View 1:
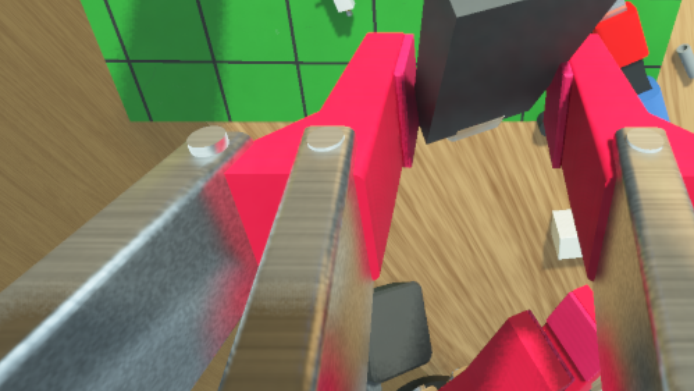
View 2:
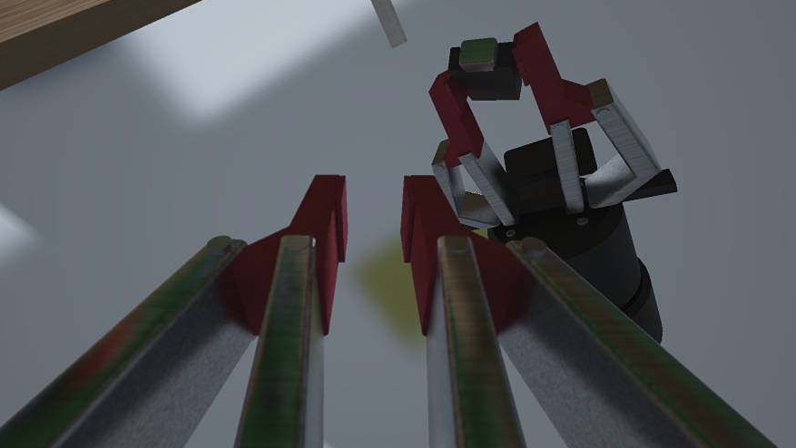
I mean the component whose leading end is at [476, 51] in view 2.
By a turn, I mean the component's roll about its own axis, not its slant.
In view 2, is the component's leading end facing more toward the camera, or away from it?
Toward
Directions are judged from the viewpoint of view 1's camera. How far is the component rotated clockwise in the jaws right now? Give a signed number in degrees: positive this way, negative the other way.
-22
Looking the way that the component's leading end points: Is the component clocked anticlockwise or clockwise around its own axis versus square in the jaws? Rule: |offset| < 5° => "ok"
Anticlockwise
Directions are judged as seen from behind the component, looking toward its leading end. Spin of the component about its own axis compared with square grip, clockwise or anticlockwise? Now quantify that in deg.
Anticlockwise, 22°
